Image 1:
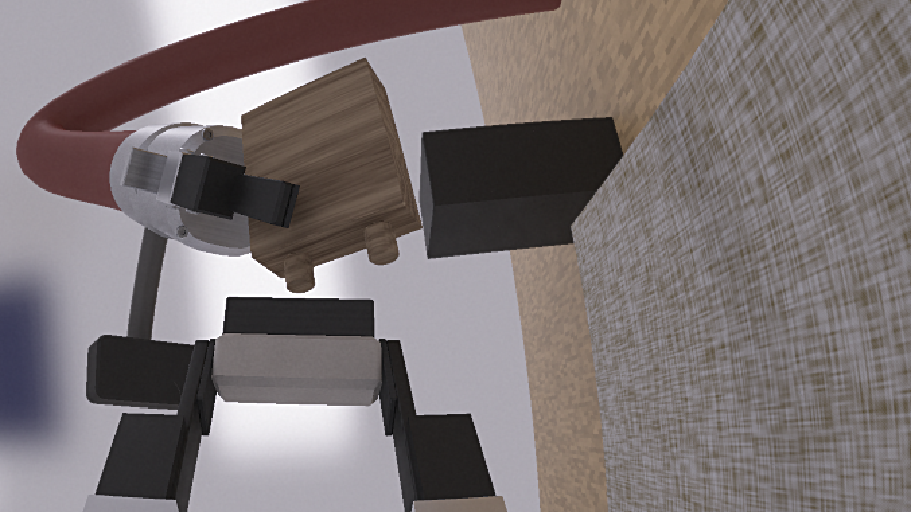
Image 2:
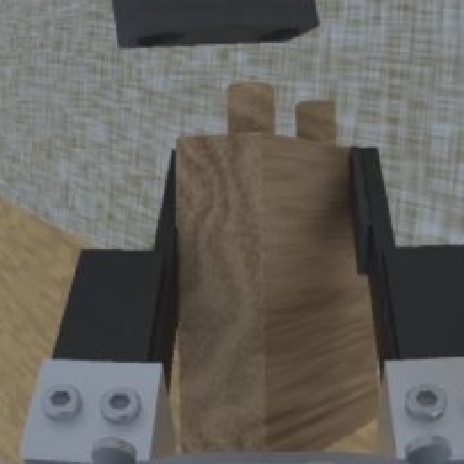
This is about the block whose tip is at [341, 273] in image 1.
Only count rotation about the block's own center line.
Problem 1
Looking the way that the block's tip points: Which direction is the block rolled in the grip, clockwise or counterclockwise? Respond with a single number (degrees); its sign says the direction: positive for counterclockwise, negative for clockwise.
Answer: +29

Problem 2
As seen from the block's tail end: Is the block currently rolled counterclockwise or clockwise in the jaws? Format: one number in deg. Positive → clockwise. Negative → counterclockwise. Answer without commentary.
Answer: -29

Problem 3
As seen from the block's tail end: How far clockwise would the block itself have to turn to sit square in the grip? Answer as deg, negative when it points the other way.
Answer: +29

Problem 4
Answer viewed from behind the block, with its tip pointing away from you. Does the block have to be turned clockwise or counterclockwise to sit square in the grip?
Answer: clockwise
